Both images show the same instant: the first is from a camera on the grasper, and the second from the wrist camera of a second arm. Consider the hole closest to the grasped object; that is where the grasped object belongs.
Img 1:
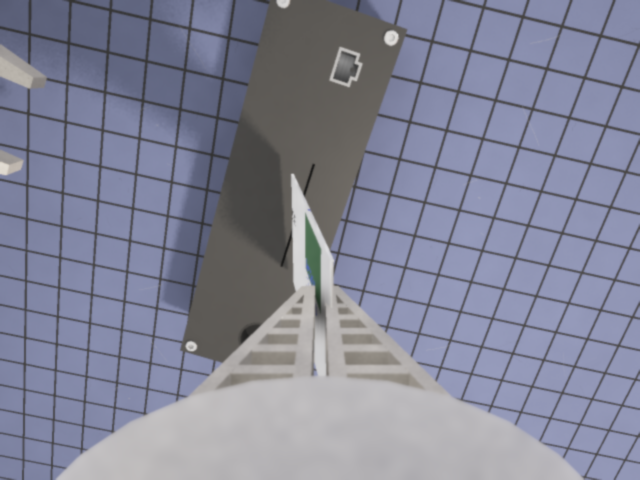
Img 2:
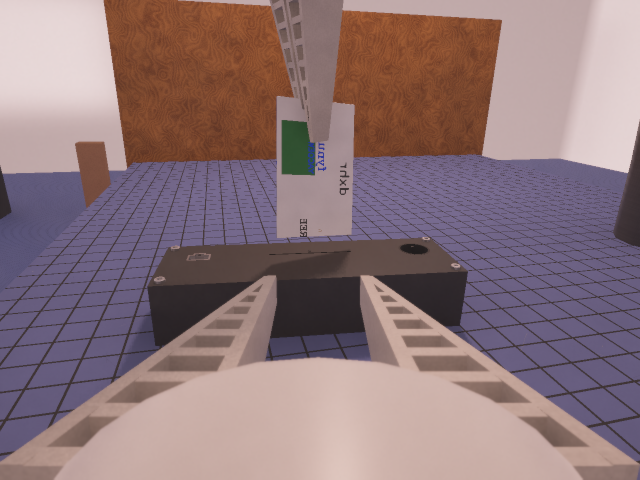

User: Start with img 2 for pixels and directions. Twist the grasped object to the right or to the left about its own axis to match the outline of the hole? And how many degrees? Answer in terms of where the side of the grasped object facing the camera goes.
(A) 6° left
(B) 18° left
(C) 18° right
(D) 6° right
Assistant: B
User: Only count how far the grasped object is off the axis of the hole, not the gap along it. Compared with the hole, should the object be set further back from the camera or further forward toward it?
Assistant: Further forward
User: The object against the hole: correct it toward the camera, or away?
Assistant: toward the camera
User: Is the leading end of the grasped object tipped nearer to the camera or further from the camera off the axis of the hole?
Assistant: Nearer
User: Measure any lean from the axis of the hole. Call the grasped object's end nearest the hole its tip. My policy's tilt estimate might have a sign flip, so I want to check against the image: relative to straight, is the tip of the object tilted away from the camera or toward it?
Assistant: The tip is tilted toward the camera.
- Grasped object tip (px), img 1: (293,230)
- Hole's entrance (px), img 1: (296,217)
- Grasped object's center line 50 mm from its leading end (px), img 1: (310,283)
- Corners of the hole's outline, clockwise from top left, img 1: (312,165), (314,166), (283,265), (280,264)
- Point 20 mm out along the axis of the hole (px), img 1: (293,229)
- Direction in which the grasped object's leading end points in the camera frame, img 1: [-0.18, -0.40, 0.90]
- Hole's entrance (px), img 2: (310,253)
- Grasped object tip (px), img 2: (315,236)
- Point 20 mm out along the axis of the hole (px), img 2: (310,224)
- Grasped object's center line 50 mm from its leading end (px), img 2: (316,158)
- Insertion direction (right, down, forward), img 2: [-0.02, 0.94, 0.34]
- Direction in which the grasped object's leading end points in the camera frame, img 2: [-0.01, 0.99, 0.11]
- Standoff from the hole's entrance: 0.0115 m
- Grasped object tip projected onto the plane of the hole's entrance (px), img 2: (315,252)
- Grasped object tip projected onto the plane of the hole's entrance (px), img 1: (295,223)
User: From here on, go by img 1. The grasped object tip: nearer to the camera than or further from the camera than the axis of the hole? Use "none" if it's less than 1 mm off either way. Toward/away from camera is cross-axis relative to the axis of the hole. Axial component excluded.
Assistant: Further
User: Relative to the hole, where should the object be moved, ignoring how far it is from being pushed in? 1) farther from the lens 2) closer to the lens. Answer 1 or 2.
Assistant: 2
